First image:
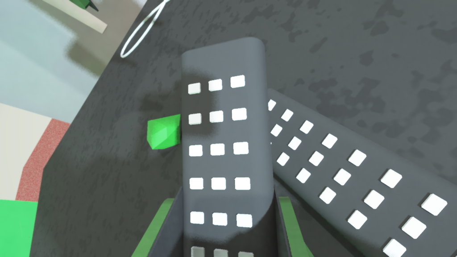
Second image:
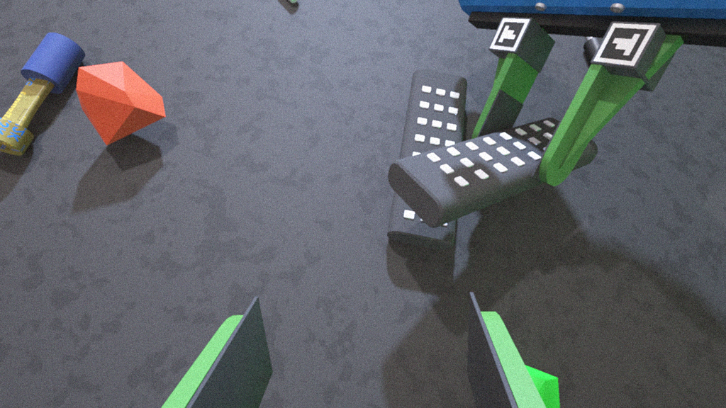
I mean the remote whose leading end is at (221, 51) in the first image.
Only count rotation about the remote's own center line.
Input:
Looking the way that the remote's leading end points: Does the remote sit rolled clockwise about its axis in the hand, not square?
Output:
No

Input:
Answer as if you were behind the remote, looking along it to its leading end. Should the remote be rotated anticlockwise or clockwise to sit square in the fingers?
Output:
Clockwise

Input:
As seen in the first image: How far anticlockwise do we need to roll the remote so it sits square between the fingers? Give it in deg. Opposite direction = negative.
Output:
-15.1

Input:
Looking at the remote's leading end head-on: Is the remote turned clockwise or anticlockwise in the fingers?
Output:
Clockwise
